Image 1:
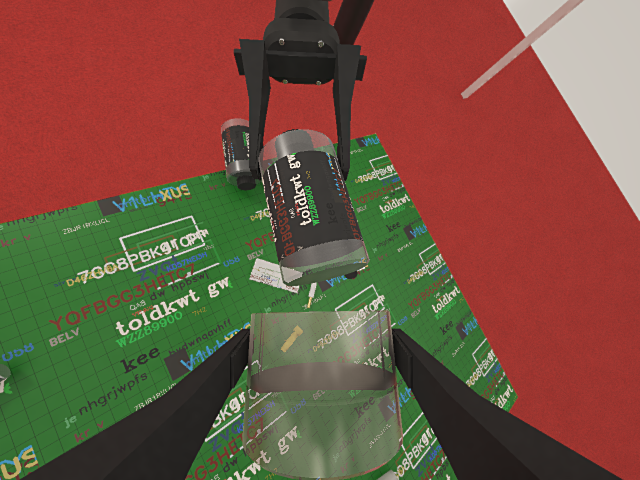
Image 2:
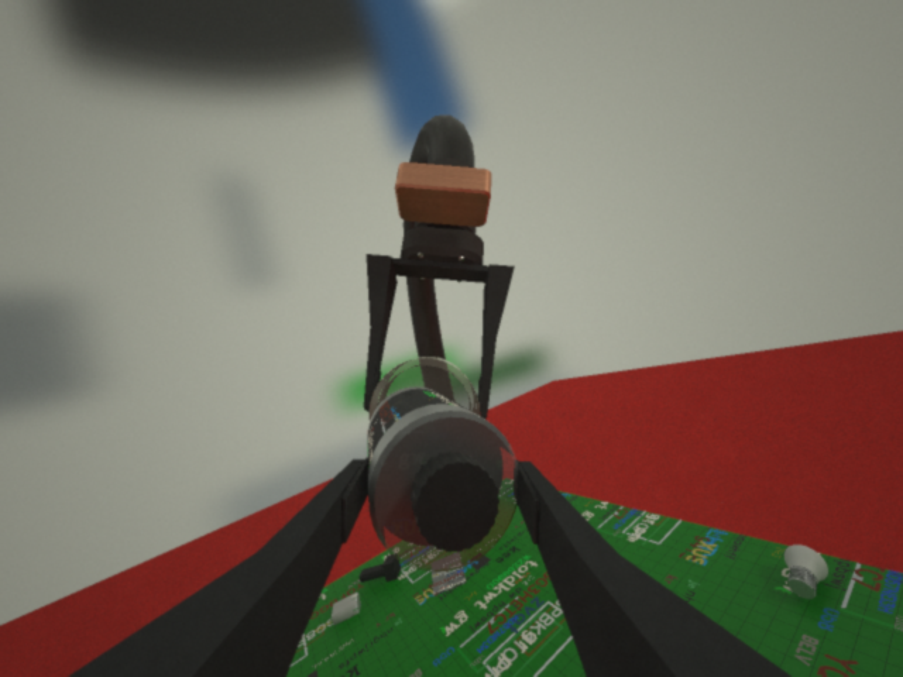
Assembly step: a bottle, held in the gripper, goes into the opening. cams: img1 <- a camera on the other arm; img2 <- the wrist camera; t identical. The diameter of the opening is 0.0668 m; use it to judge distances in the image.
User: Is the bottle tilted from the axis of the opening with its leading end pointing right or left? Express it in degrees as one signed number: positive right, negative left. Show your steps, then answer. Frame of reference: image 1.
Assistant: Leading end at [327, 275]
50 mm back along its center line: [309, 206]
If it were straight, that would be at [325, 204]
The difference has a component of 15.9 px left
At about 1.41 px/mm, that's 15.9 / 1.41 = 11.3 mm
Its rear end leans asin(11.3 / 50) = 13° that way, so its leading end points right
Final answer: +13

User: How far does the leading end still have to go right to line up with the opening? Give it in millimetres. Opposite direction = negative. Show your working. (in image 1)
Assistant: Leading end at [327, 275], opening at [320, 312]
Gap along the axis ≈ 22.5 mm
Pushed straight in, it lands at [328, 312]
Its miss has a component of 7.7 px right
Scale that way ≈ 1.68 px/mm
Offset = 7.7 / 1.68 = 4.6 mm
Final answer: -4.6
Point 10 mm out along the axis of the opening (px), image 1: [320, 294]
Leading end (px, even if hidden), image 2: [414, 432]
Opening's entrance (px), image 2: [424, 413]
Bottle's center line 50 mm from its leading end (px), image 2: [428, 456]
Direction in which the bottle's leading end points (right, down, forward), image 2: [-0.25, 0.07, 0.97]
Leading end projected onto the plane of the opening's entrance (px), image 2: [417, 424]
